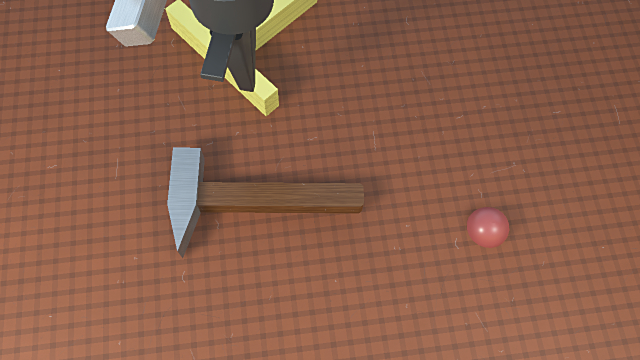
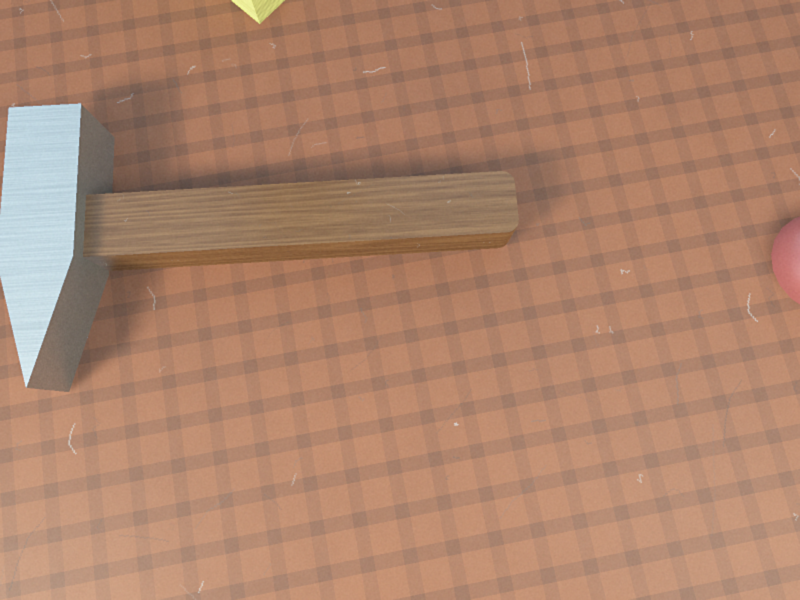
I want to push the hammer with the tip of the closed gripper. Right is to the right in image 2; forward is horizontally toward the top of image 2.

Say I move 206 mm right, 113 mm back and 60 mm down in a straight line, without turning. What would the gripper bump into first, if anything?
Nothing
